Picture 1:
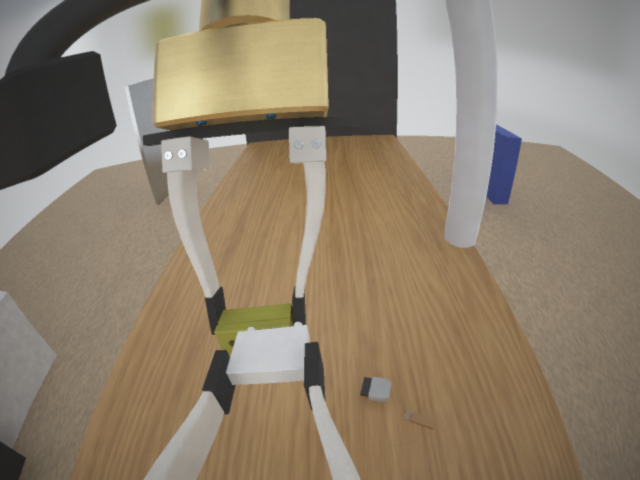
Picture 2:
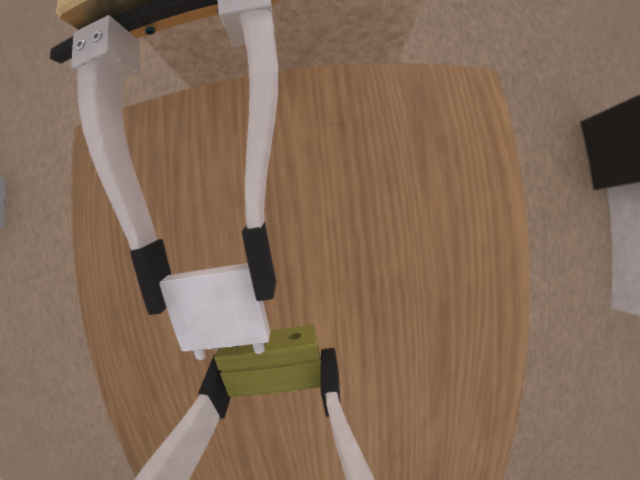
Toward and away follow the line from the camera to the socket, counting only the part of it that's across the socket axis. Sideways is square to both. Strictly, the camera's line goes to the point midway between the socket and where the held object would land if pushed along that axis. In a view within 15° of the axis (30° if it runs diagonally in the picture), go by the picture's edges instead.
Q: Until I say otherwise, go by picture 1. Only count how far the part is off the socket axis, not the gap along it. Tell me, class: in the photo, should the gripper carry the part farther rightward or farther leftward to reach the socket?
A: It should carry it farther leftward.

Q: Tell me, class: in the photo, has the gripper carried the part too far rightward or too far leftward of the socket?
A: It has carried it too far rightward.

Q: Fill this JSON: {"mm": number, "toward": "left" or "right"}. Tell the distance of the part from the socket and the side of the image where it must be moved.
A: {"mm": 9.1, "toward": "left"}

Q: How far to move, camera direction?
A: 14.5 mm away from the camera.

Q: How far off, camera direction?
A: 14.5 mm too close to the camera.

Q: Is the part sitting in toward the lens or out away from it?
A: in
